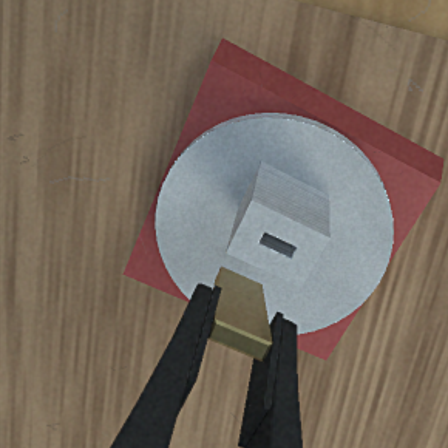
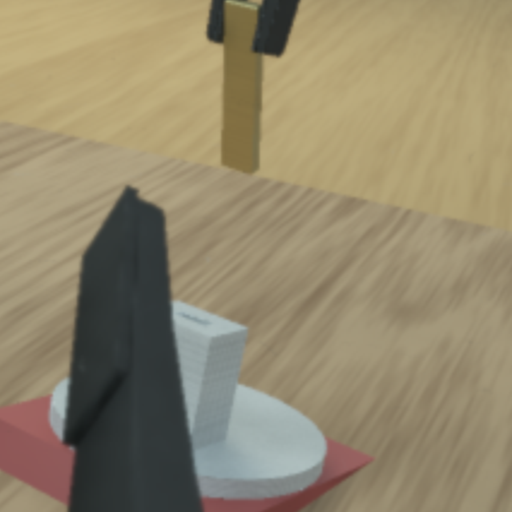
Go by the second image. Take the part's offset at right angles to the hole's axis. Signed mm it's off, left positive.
-3 mm
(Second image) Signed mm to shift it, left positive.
3 mm
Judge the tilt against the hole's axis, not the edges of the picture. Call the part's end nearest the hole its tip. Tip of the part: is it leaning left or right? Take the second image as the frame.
Right.
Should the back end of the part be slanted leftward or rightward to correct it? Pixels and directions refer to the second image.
It should be slanted rightward.
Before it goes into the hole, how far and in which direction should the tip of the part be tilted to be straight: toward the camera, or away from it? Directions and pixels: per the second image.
16° toward the camera
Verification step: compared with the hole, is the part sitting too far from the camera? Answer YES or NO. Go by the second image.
NO
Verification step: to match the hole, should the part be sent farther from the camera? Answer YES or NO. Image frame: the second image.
YES
